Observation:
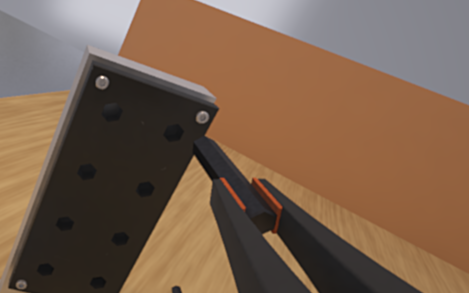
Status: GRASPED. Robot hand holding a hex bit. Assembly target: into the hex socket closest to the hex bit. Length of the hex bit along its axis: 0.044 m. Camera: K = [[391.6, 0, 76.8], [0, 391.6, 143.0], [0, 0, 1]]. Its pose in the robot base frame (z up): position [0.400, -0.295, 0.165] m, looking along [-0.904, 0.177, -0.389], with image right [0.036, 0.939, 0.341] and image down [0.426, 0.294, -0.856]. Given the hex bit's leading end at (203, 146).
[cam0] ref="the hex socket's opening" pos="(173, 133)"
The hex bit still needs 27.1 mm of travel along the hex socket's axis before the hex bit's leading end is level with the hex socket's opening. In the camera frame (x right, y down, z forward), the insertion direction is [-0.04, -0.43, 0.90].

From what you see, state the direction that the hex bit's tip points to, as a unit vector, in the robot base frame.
[-1.00, 0.00, 0.00]

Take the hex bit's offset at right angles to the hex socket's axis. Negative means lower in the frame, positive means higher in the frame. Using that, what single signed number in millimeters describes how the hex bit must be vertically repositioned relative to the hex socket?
-7.0 mm

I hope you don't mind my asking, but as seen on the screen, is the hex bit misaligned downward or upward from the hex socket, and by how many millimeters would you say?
Upward, 7.0 mm

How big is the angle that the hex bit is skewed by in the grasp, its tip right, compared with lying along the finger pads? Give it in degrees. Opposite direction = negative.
-2

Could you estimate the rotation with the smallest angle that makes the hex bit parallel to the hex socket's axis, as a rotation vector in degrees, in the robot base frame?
[0, 0, 0]

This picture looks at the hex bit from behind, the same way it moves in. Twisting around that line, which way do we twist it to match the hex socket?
Clockwise.

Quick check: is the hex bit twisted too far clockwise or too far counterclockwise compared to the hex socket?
counterclockwise

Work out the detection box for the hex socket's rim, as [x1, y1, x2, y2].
[163, 124, 183, 142]

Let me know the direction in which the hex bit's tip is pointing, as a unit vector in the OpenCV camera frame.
[-0.04, -0.43, 0.90]

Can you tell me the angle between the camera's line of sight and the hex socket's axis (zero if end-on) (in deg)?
28 degrees

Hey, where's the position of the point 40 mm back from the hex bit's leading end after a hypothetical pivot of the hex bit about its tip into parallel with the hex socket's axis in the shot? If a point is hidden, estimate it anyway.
(255, 215)

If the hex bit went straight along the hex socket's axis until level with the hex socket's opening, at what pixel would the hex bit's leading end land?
(181, 117)

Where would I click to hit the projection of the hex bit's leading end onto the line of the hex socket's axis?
(193, 164)
